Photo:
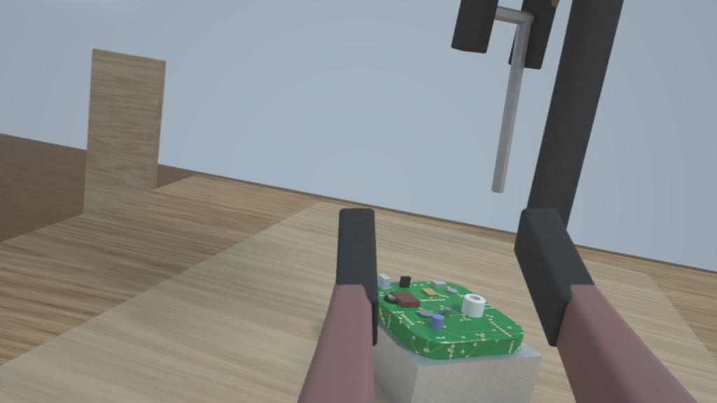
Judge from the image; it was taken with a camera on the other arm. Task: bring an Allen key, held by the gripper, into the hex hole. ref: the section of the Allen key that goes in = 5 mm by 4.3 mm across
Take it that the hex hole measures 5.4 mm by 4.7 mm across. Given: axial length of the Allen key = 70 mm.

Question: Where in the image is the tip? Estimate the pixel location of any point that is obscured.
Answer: (497, 191)

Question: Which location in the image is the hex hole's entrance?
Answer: (475, 297)

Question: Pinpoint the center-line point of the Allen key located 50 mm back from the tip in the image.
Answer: (517, 67)

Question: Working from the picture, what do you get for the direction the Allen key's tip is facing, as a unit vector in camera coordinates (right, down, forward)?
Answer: [-0.10, 0.97, 0.24]

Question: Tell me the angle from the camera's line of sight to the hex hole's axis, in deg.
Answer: 70.2°

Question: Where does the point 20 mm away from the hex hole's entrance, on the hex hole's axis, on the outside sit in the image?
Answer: (484, 254)

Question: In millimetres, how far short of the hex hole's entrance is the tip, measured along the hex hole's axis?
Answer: 47.2 mm

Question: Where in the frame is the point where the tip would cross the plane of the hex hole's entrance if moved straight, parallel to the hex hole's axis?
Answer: (473, 298)

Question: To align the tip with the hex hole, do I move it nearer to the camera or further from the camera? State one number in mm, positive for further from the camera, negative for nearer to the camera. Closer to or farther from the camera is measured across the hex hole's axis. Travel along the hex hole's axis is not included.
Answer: 0.7

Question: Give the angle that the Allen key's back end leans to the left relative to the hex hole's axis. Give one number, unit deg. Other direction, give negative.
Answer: 3.3

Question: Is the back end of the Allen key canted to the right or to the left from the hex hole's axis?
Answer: Left

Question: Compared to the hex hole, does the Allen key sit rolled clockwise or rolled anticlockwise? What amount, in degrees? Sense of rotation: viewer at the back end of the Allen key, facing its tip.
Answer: Hard to tell from this view: somewhere between 4.0° clockwise and 34.0° anticlockwise. I'd look again from closer, or from another side.
